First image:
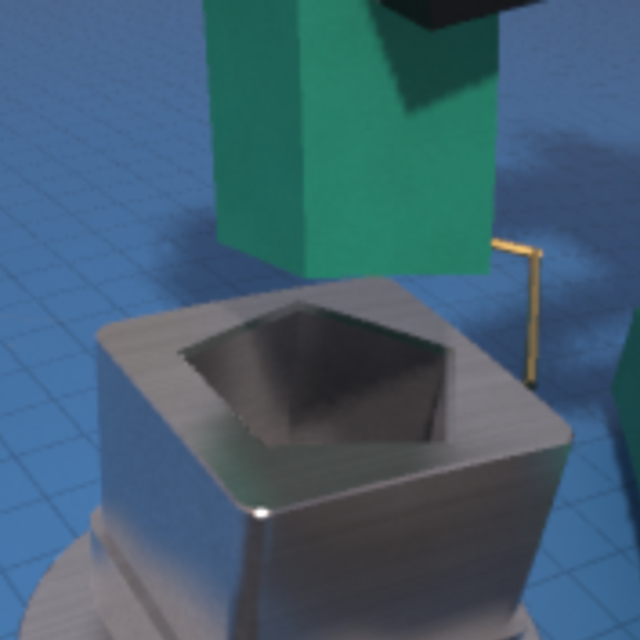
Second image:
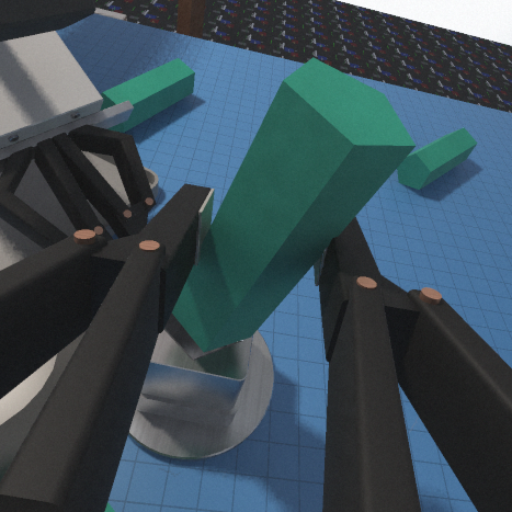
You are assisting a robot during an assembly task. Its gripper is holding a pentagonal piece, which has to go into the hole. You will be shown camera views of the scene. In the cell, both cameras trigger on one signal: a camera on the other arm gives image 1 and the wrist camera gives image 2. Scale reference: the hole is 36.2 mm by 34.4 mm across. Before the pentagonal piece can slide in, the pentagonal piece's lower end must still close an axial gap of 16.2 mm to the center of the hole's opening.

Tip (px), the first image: (364, 244)
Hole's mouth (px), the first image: (330, 371)
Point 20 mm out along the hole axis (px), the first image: (347, 234)
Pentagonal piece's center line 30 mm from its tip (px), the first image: (362, 13)
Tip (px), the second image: (213, 311)
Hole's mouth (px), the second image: (203, 319)
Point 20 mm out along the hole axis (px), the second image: (208, 294)
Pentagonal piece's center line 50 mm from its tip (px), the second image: (262, 238)
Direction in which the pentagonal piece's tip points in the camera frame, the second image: [-0.40, 0.62, 0.68]
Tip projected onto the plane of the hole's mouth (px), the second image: (209, 331)
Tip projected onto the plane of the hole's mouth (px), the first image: (350, 351)
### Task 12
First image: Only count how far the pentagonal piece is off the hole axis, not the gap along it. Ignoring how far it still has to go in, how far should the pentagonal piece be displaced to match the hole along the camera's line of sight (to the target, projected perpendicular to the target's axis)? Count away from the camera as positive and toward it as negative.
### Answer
-6.2 mm
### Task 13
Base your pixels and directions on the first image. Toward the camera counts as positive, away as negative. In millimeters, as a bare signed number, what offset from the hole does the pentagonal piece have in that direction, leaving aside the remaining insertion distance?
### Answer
-6.2
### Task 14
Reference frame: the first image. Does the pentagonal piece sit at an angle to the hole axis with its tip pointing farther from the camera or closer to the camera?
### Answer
Closer
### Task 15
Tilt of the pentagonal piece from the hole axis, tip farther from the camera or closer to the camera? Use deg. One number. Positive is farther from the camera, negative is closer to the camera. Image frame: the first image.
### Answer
-10
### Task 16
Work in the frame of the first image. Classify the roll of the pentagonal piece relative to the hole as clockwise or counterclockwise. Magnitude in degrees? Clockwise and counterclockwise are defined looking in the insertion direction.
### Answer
0 deg
